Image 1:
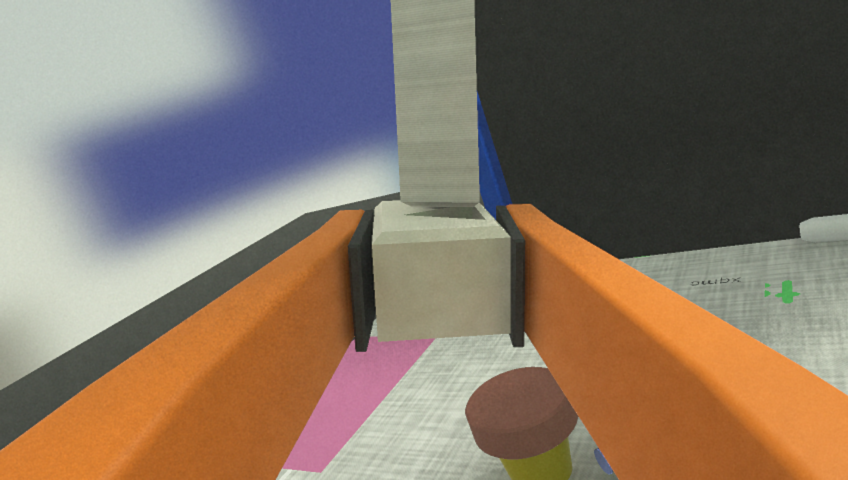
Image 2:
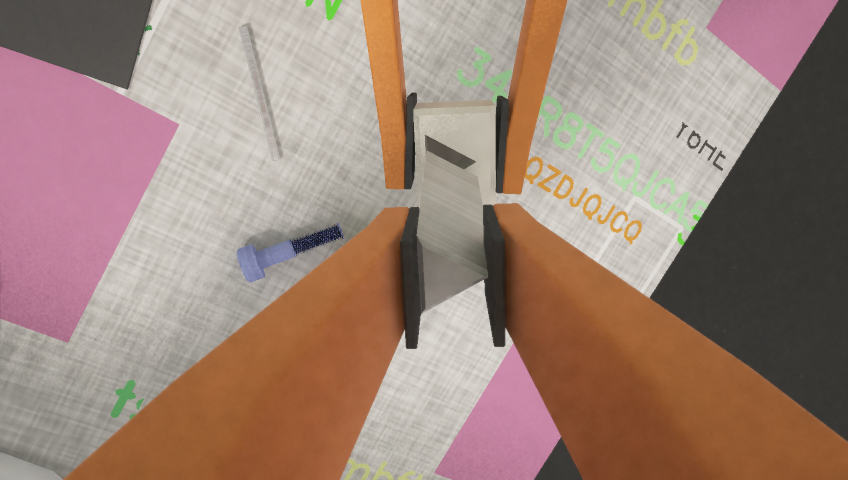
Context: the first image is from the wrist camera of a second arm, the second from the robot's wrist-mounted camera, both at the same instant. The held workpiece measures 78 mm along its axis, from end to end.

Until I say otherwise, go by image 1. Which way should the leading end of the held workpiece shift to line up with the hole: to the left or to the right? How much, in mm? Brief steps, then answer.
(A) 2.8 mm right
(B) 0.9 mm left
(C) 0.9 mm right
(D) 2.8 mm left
Tip at (449, 204), hole at (453, 212)
Gap along the axis ≈ 1.0 mm
Pushed straight in, it lands at (449, 208)
Its miss has a component of 3.9 px to the left
Scale that way ≈ 4.39 px/mm
Offset = 3.9 / 4.39 = 0.9 mm
Answer: C

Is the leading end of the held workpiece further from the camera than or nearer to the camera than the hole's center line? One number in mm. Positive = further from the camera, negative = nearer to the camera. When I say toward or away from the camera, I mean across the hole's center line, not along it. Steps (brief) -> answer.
Tip at (449, 204), hole at (453, 212)
Gap along the axis ≈ 1.0 mm
Pushed straight in, it lands at (449, 208)
Its miss has a component of 3.7 px further from the camera
Scale that way ≈ 0.82 px/mm
Offset = 3.7 / 0.82 = 4.5 mm
Answer: +4.5

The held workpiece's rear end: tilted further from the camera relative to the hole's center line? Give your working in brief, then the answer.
If it were straight, the held workpiece would be seen about 80° from end-on
It's seen about 84° from end-on
Its rear end leans 84 - 80 = 4° further from the camera, so its tip points nearer to the camera
Answer: Yes
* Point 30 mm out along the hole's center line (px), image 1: (449, 73)
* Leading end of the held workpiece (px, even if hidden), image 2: (444, 176)
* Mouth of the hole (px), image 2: (442, 163)
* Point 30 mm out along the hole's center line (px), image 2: (442, 183)
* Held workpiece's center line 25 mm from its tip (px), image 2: (444, 200)
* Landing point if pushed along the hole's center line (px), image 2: (444, 176)

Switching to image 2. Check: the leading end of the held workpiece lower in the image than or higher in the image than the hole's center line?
Lower

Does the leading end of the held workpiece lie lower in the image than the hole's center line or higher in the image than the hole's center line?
Lower
